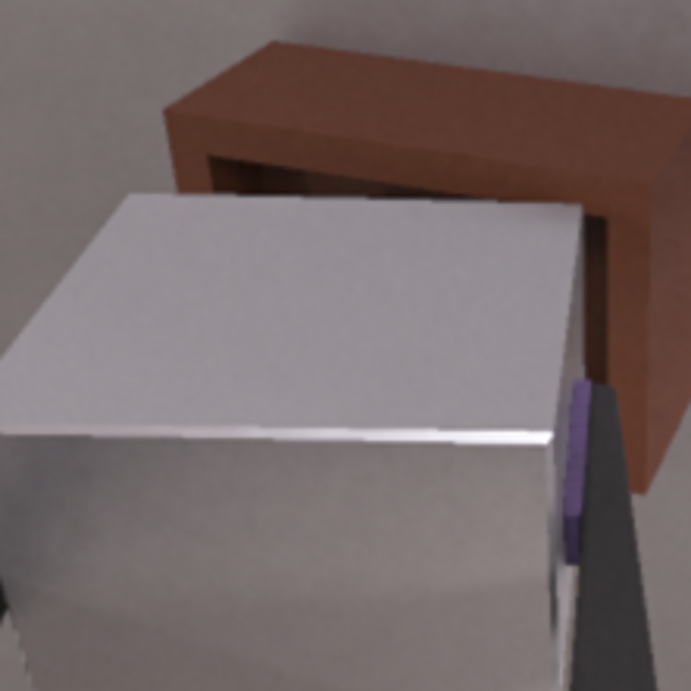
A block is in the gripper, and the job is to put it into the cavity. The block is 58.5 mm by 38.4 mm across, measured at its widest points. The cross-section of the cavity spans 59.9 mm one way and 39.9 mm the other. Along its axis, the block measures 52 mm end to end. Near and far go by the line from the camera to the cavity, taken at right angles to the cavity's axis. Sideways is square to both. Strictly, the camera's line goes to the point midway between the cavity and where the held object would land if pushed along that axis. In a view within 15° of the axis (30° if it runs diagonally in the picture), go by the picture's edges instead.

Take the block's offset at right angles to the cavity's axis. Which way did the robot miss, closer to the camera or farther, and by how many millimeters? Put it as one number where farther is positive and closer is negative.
-2 mm
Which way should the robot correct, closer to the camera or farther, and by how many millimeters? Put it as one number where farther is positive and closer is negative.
+2 mm
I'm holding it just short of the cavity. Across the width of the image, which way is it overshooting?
To the left.
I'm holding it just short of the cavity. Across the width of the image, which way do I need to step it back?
To the right.
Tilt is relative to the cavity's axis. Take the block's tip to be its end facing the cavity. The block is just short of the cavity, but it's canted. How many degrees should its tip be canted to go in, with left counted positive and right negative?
-12°
